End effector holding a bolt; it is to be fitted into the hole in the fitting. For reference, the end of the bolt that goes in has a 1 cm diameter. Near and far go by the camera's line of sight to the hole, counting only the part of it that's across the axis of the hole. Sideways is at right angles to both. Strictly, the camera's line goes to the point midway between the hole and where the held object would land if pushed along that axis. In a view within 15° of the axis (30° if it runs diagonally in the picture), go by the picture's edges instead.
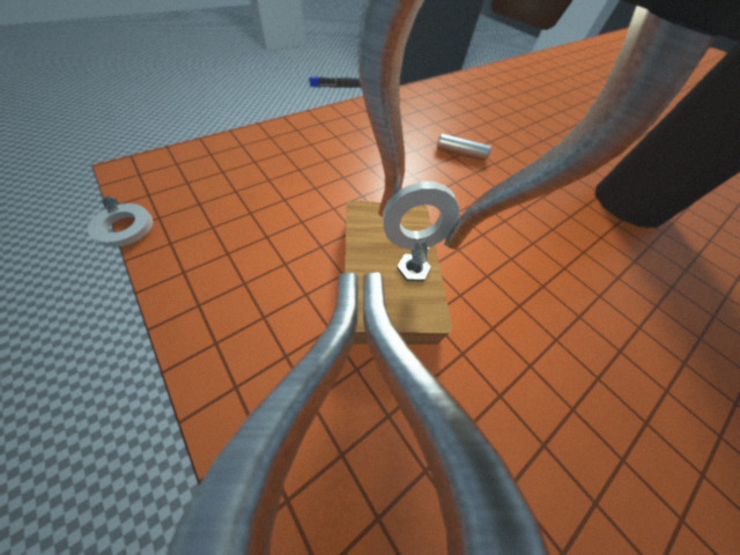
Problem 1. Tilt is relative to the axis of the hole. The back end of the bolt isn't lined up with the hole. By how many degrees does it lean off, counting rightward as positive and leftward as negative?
-15°

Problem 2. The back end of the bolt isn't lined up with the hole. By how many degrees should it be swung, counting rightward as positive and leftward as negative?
+15°

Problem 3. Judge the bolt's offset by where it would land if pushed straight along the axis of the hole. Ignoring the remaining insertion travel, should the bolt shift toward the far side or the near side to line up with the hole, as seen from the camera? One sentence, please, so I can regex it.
It should shift toward the far side.

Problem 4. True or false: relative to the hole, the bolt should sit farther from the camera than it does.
True

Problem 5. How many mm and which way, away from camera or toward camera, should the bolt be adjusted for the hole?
4 mm away from the camera.
